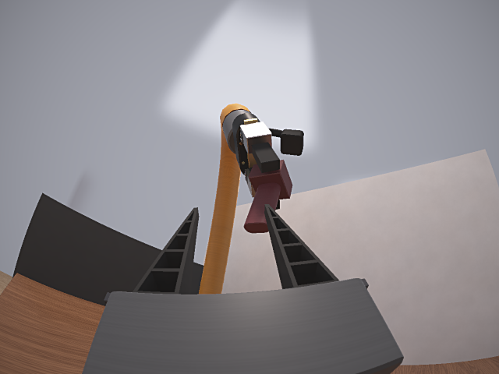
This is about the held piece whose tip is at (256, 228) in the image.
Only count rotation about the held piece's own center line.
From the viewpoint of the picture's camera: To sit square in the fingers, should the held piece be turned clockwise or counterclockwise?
clockwise
